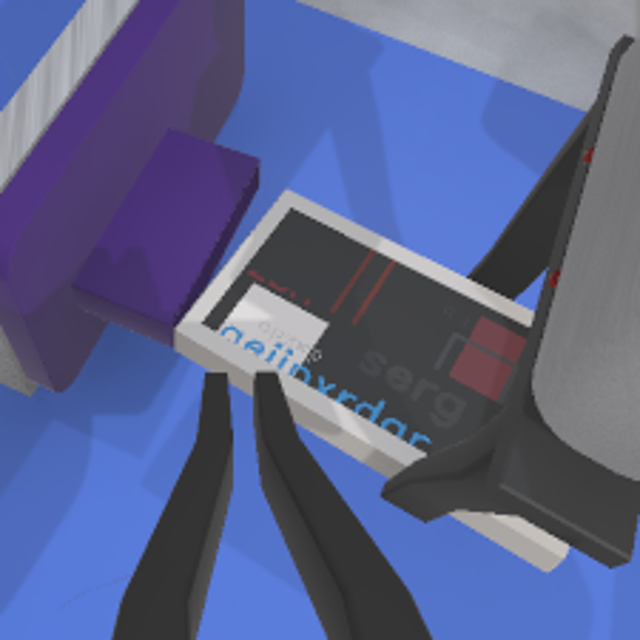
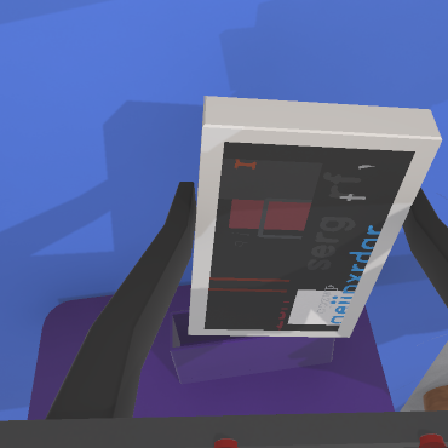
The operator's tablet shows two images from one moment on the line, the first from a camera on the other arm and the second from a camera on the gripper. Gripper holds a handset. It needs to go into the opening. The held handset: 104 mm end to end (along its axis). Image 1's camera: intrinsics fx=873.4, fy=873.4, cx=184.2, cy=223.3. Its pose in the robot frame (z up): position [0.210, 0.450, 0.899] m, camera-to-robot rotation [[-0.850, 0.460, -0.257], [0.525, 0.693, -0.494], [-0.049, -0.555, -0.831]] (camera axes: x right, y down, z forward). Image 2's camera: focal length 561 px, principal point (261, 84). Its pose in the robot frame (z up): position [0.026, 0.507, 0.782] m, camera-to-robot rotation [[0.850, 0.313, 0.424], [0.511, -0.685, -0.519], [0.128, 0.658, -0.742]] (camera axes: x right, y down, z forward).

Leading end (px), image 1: (231, 265)
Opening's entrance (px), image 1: (219, 250)
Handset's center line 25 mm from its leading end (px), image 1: (310, 308)
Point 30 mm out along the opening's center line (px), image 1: (316, 287)
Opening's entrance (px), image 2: (251, 319)
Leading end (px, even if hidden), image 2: (269, 322)
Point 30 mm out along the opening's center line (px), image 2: (248, 278)
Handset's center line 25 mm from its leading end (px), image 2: (278, 286)
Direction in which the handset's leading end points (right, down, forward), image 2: [-0.12, 0.75, 0.65]
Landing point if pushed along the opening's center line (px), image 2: (269, 330)
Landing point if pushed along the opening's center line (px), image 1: (210, 257)
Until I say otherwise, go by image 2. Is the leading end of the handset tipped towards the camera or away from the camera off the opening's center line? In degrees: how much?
1° towards
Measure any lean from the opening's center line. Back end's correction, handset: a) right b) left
b
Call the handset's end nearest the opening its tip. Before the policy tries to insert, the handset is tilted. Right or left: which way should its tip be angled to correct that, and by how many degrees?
Right, 8 degrees
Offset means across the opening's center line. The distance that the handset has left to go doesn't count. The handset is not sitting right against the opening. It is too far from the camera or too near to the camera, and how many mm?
Too near to the camera, by 5 mm.
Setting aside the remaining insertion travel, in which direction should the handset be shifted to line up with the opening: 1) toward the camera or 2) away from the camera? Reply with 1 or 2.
2
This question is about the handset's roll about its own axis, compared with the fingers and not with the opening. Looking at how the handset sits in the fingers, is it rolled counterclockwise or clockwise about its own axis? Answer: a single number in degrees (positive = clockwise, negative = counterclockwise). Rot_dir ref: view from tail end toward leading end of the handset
-1
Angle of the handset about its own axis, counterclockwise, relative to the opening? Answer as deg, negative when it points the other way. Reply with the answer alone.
-5
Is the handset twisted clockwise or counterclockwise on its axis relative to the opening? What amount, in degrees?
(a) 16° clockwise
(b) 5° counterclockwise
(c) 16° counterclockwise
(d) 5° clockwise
d
